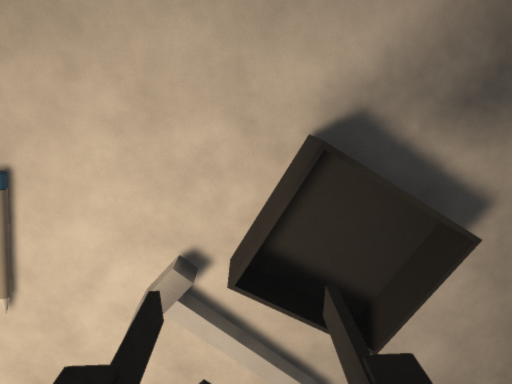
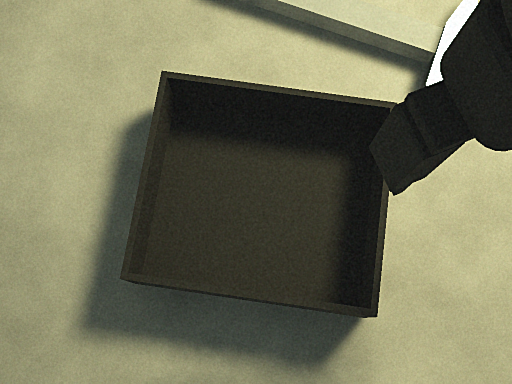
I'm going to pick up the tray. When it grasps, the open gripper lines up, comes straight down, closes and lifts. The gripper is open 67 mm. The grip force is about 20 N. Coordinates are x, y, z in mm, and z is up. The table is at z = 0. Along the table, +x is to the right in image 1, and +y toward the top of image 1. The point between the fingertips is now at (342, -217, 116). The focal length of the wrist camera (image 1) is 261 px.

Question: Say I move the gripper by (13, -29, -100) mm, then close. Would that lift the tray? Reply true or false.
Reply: true

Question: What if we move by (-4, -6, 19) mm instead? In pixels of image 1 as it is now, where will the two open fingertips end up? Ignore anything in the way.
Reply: (137, 359) and (327, 352)

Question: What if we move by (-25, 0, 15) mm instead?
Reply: (78, 336) and (267, 330)

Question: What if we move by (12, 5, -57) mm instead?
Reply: (209, 231) and (317, 228)

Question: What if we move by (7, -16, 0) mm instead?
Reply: (182, 334) and (336, 329)

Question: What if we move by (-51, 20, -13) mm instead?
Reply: (45, 248) and (203, 244)

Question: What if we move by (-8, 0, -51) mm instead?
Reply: (174, 244) and (287, 241)

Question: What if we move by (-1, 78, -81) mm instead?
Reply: (186, 107) and (295, 106)
